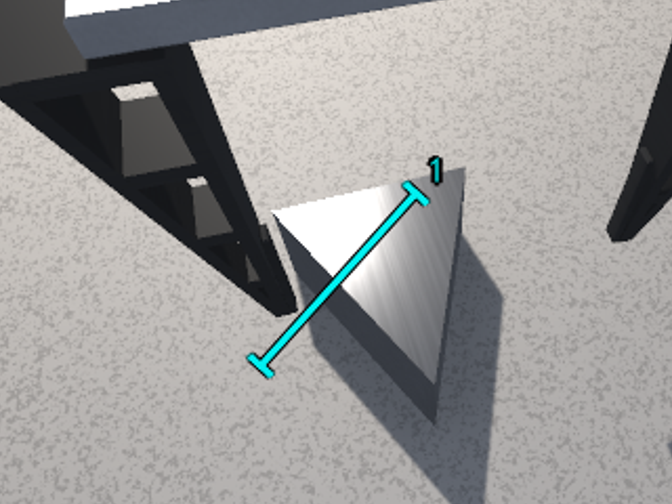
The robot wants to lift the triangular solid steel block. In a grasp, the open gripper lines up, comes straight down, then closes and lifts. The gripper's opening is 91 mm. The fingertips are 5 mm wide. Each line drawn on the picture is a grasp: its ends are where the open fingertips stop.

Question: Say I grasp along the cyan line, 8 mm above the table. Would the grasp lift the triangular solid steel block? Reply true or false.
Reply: false
